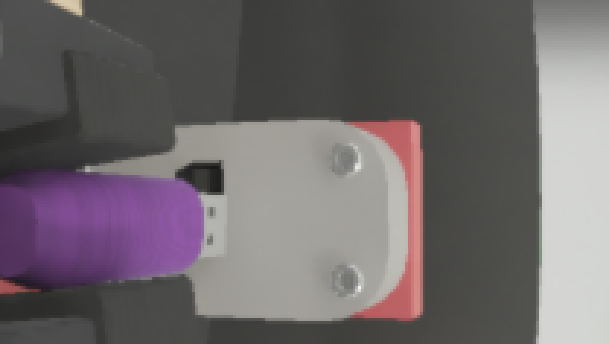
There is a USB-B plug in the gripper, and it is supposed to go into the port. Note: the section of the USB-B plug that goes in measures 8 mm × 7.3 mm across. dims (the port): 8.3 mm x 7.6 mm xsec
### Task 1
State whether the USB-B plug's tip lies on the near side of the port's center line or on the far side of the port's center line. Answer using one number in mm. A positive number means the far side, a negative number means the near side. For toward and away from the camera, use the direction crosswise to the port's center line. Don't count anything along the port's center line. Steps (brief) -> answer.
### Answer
Tip at [202, 224], port at [199, 191]
Gap along the axis ≈ 2.4 mm
Pushed straight in, it lands at [209, 223]
Its miss has a component of 10.7 px to the near side
Scale that way ≈ 6.5 px/mm
Offset = 10.7 / 6.5 = 1.6 mm
Answer: -1.6

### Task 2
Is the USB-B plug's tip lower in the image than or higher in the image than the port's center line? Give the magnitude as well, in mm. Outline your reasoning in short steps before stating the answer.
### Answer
Tip at [202, 224], port at [199, 191]
Gap along the axis ≈ 2.4 mm
Pushed straight in, it lands at [209, 223]
Its miss has a component of 32.6 px toward the bottom of the picture
Scale that way ≈ 7.13 px/mm
Offset = 32.6 / 7.13 = 4.6 mm
Answer: 4.6 mm lower
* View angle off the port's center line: 24 degrees
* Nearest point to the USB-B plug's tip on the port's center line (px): [192, 190]
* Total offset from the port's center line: 4.9 mm
